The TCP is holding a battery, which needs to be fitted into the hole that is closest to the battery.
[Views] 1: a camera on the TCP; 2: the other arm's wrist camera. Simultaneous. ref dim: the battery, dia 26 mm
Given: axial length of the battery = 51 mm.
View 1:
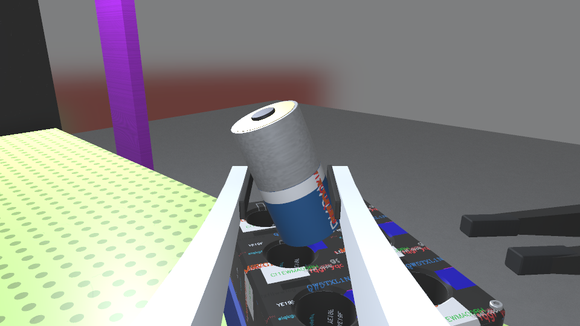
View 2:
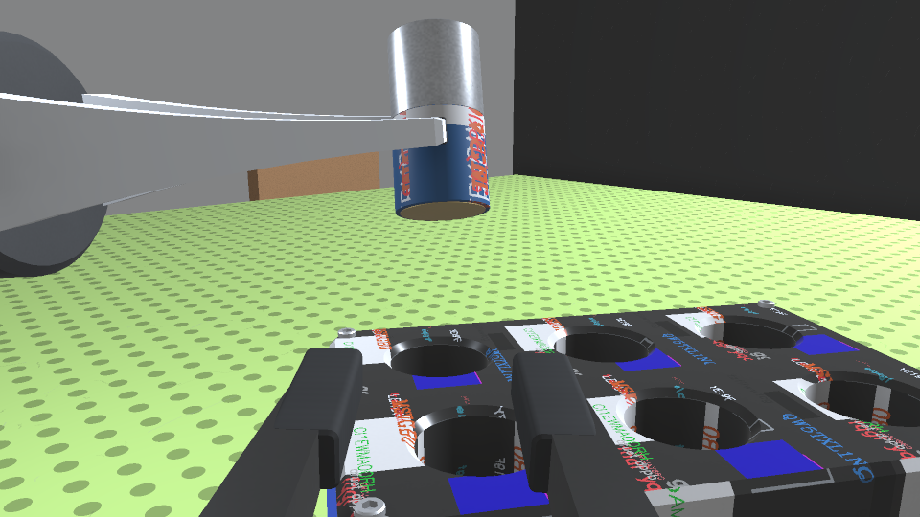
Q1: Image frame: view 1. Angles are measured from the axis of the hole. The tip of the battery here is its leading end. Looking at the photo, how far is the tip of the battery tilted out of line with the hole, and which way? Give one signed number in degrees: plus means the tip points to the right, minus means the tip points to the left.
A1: 20.1°

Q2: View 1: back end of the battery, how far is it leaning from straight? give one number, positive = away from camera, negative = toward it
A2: -8.0°

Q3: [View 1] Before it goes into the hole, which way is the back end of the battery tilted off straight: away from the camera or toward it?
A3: The back end is tilted 8.0° toward the camera.

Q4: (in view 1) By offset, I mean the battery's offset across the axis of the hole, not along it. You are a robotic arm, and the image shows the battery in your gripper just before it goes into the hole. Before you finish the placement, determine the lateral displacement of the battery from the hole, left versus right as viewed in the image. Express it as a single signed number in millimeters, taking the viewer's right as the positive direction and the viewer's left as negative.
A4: -7.2 mm

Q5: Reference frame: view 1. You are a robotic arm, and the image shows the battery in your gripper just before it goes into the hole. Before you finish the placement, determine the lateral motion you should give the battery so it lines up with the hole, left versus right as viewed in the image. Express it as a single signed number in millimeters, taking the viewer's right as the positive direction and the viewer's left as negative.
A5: +7.2 mm

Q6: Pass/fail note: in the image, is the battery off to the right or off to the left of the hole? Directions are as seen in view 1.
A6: Off to the left
